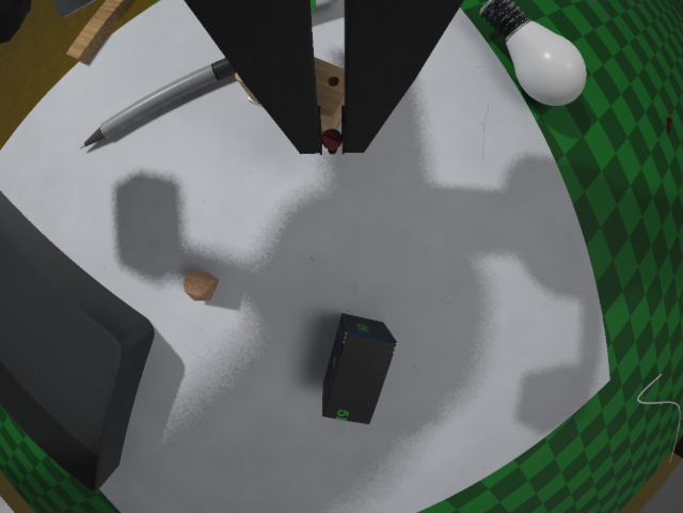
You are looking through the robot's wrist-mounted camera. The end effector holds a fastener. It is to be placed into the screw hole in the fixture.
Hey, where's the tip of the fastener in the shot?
(332, 150)

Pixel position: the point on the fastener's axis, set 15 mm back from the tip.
(332, 142)

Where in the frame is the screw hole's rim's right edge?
(338, 80)

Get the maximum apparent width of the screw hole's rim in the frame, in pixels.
11

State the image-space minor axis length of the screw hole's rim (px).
10

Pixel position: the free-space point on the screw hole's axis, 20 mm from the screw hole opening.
(332, 60)

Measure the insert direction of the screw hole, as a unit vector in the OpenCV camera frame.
[0.01, -0.14, 0.99]

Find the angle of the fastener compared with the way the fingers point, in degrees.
25

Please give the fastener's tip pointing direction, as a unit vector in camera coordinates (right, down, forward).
[0.01, -0.14, 0.99]

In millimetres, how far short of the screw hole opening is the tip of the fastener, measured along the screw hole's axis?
0 mm

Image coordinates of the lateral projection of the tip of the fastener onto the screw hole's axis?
(333, 80)

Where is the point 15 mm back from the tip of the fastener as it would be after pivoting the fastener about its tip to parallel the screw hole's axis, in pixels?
(332, 142)

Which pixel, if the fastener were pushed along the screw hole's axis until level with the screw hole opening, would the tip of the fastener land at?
(332, 150)

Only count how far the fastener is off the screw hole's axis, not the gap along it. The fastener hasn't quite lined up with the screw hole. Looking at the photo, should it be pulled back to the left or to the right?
It should be pulled back to the right.

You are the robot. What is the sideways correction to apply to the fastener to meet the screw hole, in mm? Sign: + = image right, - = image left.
+1 mm

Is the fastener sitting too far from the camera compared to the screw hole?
No

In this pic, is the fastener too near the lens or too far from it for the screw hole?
Too near

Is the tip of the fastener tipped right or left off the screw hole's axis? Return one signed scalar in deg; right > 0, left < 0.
0
